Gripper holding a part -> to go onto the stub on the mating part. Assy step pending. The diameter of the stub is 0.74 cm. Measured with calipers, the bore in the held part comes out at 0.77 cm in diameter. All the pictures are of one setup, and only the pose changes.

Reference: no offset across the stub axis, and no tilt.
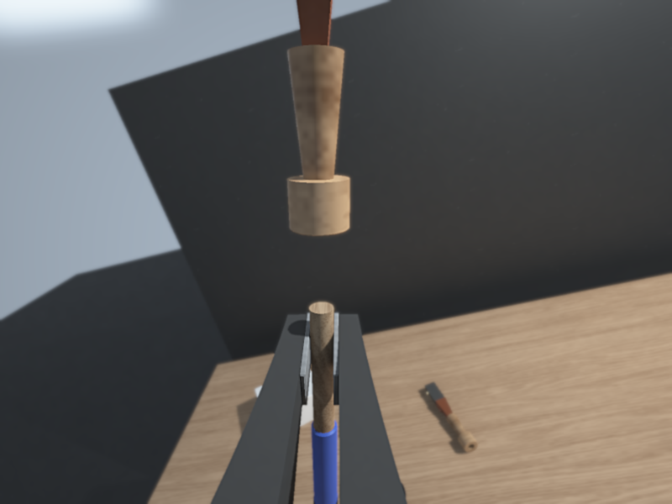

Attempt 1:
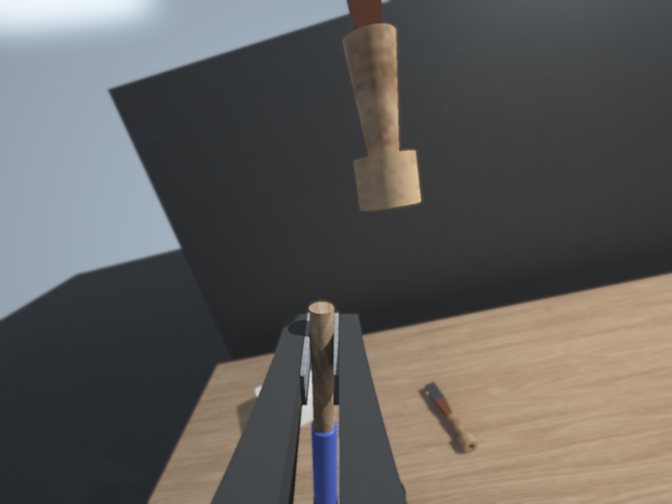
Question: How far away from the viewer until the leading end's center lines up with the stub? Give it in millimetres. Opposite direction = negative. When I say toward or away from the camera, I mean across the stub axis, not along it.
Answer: -2.0

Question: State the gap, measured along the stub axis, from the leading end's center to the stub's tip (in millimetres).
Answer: 30.4 mm

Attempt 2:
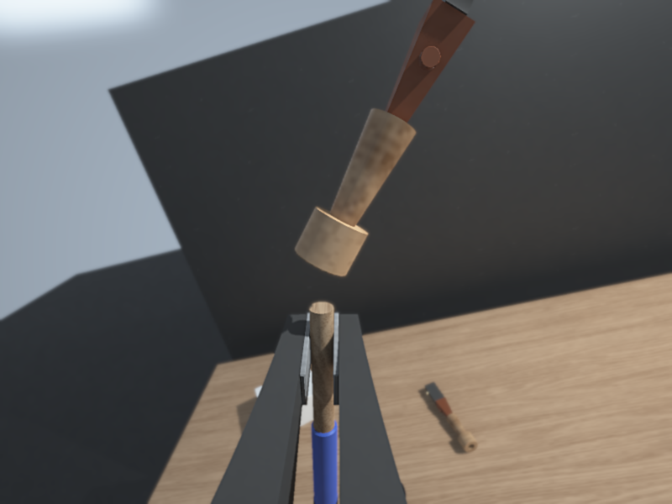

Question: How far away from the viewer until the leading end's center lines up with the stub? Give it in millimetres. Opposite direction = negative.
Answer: 0.0

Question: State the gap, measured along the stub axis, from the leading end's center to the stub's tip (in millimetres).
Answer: 14.7 mm

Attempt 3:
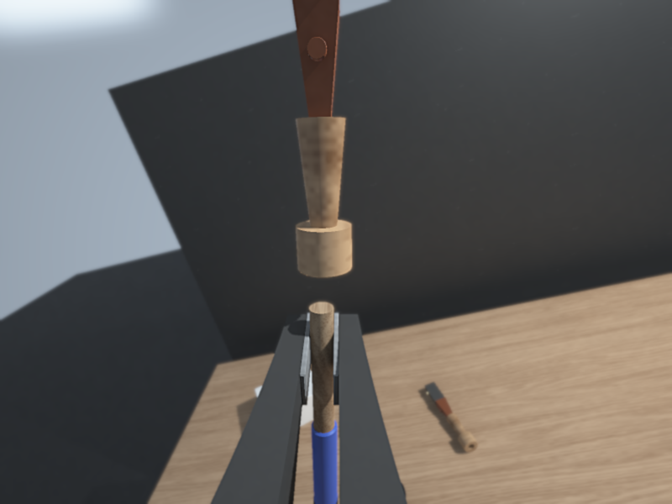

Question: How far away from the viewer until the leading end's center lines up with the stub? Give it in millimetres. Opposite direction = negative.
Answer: -5.7

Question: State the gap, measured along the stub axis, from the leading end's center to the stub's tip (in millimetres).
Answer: 10.5 mm

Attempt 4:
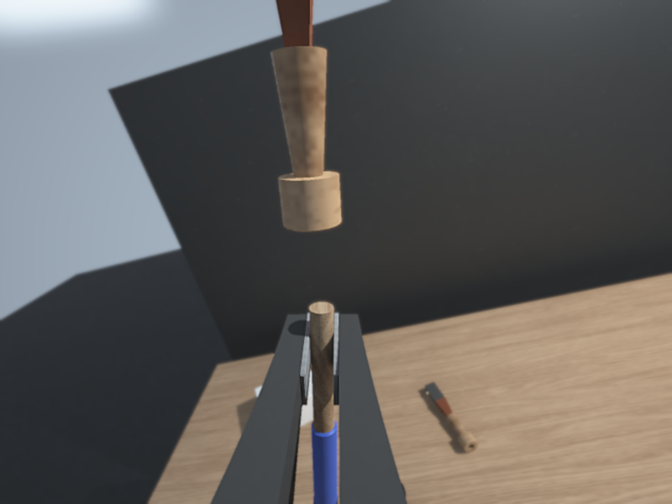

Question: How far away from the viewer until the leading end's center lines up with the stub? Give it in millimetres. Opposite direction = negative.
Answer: -3.2

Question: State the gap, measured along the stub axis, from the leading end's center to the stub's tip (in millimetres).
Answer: 25.2 mm

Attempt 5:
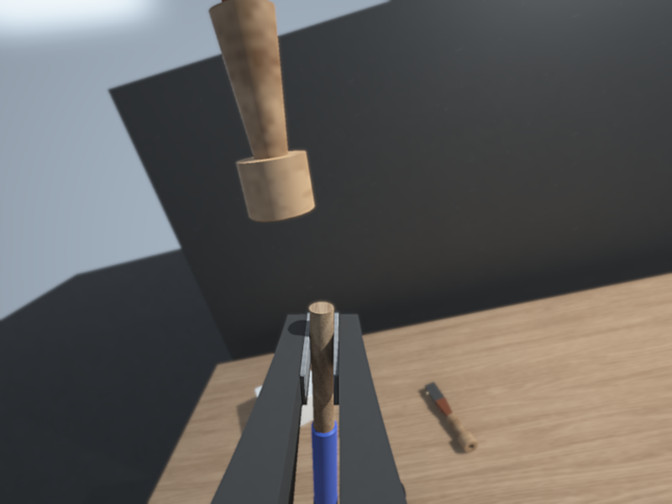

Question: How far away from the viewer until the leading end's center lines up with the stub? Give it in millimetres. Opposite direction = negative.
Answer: 6.1

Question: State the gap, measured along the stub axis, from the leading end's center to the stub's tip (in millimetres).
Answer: 31.0 mm

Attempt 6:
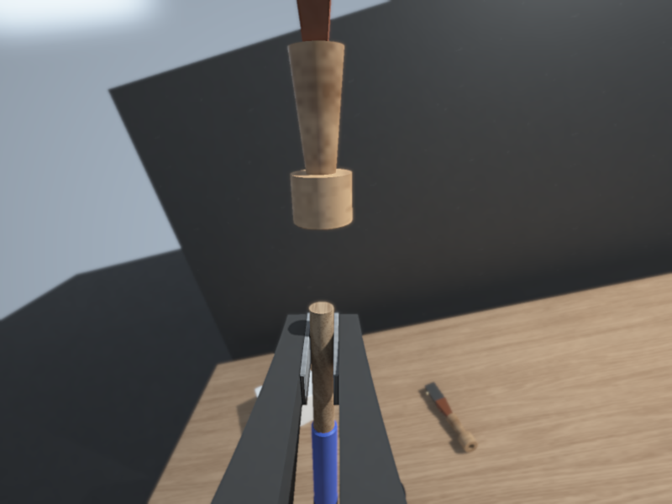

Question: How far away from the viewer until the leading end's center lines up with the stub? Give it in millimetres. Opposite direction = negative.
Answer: -2.3

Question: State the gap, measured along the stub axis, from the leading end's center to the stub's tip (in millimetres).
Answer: 26.0 mm

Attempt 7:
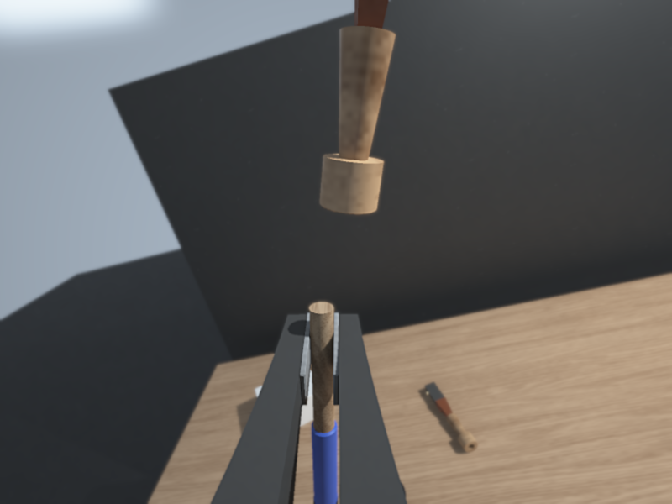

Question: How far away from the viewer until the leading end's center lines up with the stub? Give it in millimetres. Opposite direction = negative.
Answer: -5.5

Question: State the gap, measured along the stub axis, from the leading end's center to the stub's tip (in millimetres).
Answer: 29.6 mm
